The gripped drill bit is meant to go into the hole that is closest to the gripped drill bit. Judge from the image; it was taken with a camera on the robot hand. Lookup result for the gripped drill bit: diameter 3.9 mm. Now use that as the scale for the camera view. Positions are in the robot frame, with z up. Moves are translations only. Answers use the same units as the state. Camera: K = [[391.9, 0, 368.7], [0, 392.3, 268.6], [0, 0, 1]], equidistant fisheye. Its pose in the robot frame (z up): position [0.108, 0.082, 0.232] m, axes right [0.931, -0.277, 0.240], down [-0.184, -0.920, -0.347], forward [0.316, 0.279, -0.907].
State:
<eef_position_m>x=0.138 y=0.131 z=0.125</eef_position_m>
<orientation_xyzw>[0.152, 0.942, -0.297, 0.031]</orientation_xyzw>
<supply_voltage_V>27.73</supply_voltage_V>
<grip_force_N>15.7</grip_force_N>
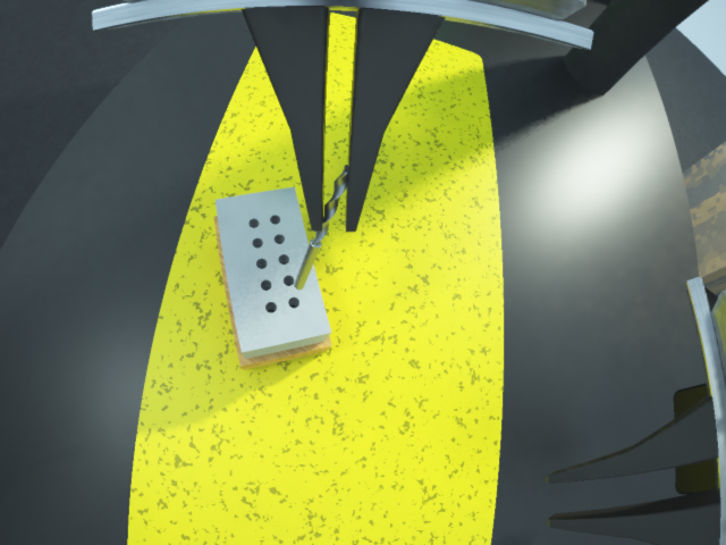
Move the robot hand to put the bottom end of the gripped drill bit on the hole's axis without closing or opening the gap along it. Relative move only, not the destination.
x=0.000 y=0.002 z=0.000

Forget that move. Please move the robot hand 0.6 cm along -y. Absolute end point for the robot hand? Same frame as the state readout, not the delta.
x=0.138 y=0.125 z=0.125
